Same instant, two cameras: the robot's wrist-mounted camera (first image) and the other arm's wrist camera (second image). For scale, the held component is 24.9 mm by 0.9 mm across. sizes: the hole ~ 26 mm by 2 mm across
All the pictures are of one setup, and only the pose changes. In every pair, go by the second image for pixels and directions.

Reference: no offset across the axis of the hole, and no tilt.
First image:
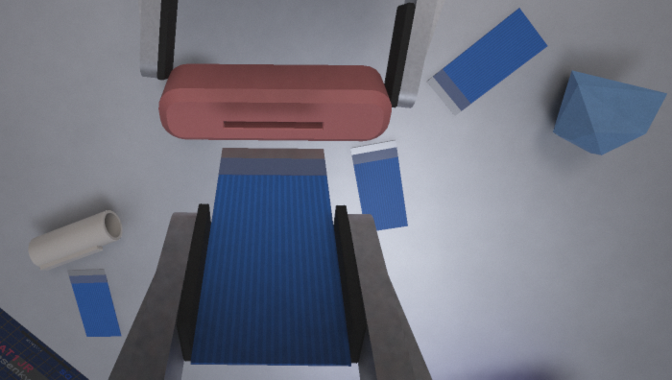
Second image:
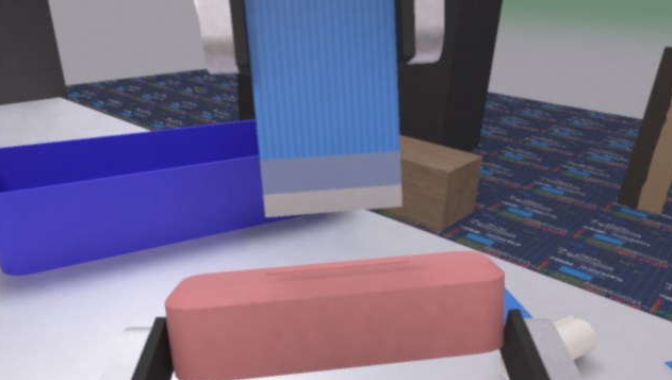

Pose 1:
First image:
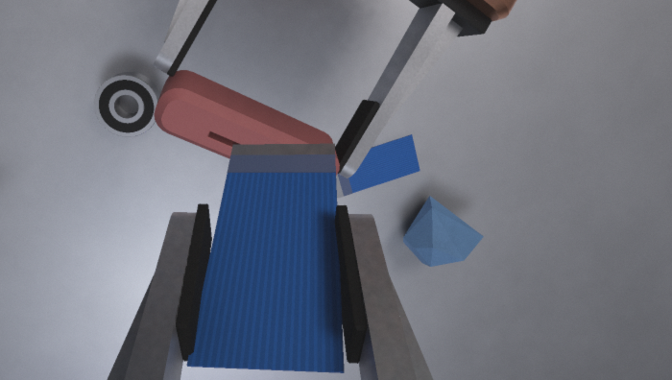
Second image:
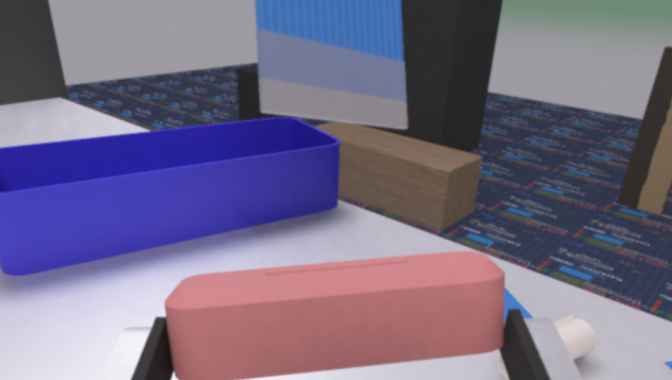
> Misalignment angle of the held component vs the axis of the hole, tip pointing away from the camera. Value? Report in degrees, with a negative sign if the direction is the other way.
-10.8
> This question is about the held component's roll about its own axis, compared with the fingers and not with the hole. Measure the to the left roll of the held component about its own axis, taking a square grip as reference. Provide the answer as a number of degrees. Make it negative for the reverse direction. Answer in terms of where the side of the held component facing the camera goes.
-4.5
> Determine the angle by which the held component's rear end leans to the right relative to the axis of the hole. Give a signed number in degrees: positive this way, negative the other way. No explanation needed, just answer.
0.8
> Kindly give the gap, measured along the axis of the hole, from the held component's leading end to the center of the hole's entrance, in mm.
25.7

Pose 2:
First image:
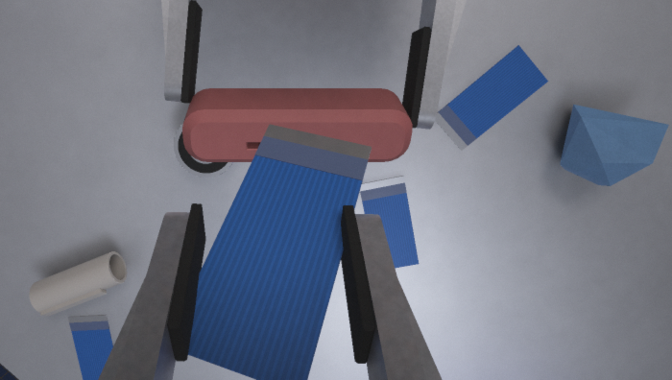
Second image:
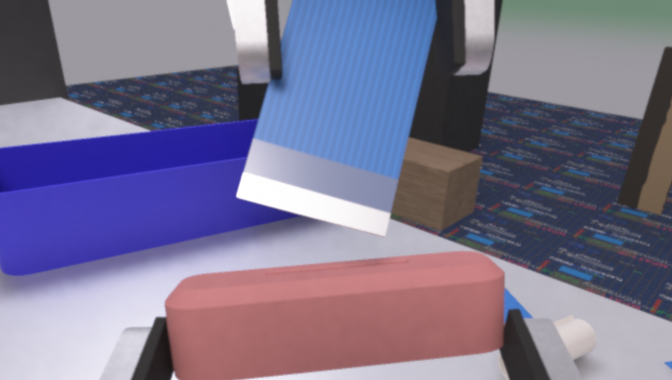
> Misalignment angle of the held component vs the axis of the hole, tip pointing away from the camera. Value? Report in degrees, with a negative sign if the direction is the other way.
-21.1
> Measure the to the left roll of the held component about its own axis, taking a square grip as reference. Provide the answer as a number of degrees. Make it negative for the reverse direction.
-3.2
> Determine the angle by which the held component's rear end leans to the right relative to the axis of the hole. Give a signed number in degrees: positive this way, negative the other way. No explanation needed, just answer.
18.1
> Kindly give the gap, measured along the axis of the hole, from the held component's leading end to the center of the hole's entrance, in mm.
11.1

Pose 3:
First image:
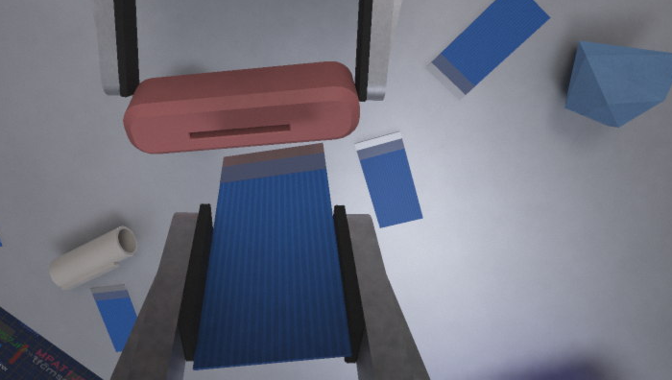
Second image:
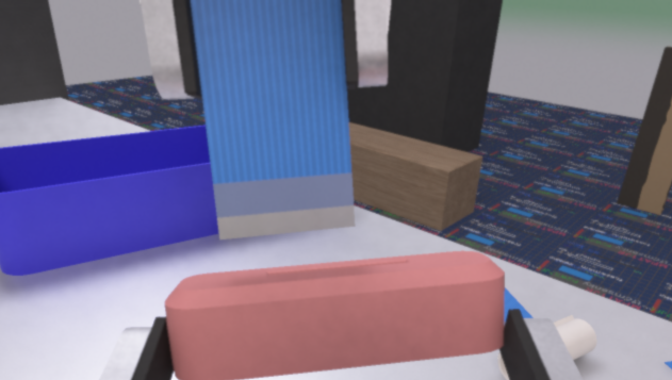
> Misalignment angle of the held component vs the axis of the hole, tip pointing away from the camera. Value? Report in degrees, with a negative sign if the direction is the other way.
1.1
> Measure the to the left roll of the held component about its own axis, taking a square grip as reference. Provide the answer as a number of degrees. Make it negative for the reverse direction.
-10.9
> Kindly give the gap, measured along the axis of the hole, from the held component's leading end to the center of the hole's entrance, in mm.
6.9

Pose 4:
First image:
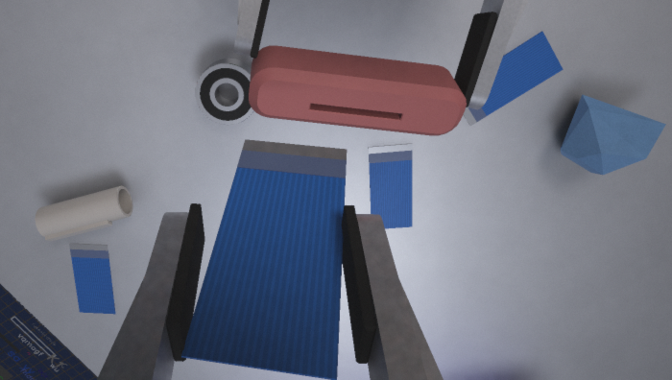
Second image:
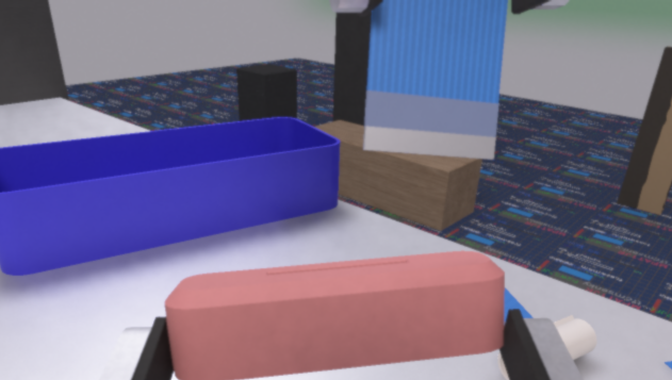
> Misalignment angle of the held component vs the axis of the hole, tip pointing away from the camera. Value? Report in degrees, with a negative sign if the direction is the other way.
-5.7
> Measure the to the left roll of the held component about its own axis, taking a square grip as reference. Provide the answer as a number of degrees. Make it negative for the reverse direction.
-0.2
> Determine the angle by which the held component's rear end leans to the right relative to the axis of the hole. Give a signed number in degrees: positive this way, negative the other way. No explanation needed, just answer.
6.5
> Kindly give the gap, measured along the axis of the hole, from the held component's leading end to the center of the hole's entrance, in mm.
19.4
